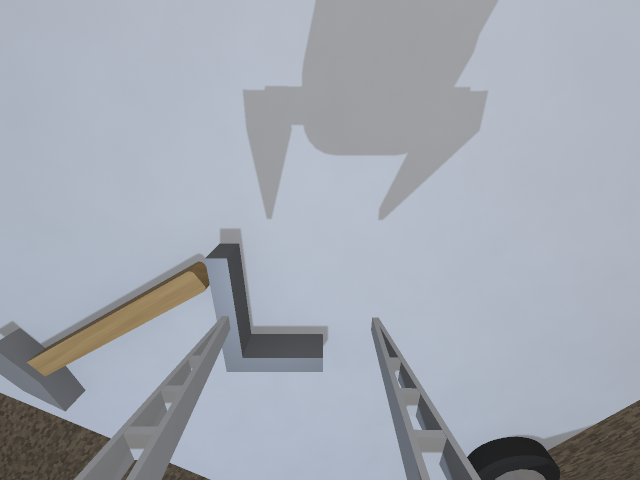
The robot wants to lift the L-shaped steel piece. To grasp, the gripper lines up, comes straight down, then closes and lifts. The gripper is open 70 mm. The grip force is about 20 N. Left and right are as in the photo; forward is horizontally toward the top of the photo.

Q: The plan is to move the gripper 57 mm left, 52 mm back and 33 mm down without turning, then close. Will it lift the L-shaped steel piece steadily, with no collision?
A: No

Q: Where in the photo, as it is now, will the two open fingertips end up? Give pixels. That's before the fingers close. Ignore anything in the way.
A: (172, 351) and (274, 352)

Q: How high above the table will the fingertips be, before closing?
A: 41 mm
